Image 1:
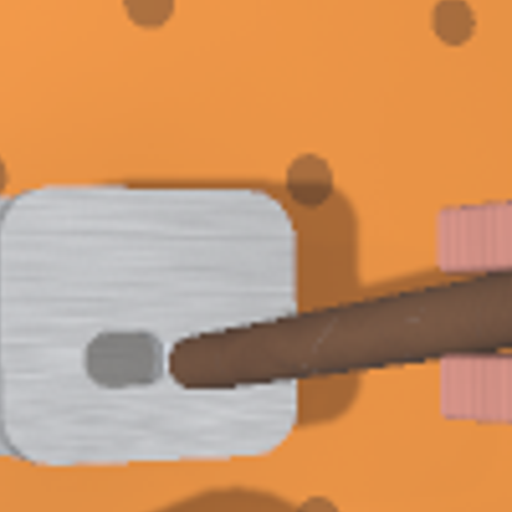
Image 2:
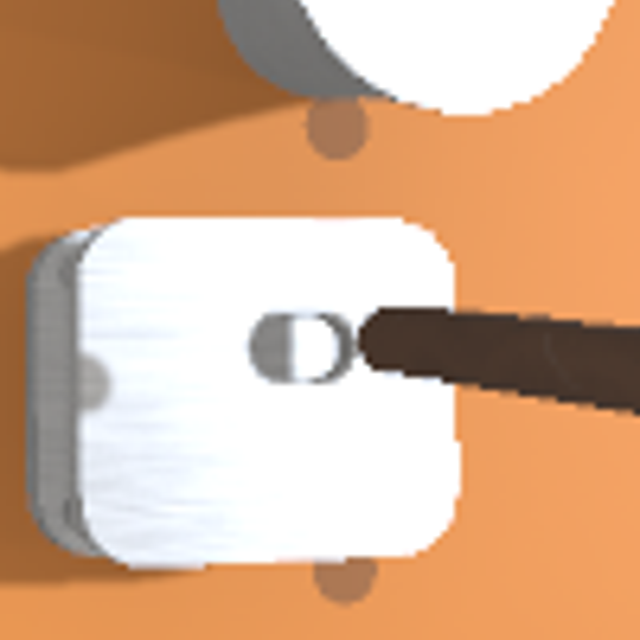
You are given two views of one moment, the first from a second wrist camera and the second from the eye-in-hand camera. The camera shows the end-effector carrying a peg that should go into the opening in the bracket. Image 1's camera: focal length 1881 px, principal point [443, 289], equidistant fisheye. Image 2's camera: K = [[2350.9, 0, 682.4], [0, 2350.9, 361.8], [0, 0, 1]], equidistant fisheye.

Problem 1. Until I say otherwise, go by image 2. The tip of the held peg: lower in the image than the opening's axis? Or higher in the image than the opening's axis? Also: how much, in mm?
0 mm
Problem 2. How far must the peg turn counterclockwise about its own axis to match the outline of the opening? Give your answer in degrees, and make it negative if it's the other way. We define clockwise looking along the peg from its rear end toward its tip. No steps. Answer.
0
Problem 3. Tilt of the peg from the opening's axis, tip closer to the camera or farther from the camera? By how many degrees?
0 degrees
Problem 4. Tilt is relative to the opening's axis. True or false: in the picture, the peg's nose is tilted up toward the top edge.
True
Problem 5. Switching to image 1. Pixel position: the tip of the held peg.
[211, 362]
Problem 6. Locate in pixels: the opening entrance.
[128, 359]
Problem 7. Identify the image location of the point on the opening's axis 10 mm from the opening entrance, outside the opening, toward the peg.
[153, 360]
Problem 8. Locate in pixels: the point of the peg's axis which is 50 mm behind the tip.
[389, 332]
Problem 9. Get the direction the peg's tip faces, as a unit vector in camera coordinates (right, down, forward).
[-0.50, 0.10, 0.86]
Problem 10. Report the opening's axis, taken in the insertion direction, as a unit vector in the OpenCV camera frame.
[-0.51, 0.02, 0.86]
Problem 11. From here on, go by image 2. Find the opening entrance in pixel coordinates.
[303, 346]
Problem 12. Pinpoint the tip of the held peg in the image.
[410, 340]
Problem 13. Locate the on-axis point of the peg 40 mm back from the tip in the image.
[587, 363]
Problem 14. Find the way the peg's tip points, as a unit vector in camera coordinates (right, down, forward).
[-0.51, -0.06, 0.86]
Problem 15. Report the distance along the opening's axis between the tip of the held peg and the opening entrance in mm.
31 mm
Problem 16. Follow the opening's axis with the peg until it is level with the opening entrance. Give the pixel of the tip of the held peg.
[304, 346]
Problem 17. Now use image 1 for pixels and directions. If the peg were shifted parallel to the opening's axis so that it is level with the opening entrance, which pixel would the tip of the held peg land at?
[127, 359]
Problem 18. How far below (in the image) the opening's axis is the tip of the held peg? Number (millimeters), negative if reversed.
0
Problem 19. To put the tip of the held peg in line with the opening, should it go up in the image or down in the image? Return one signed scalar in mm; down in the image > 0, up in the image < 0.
0
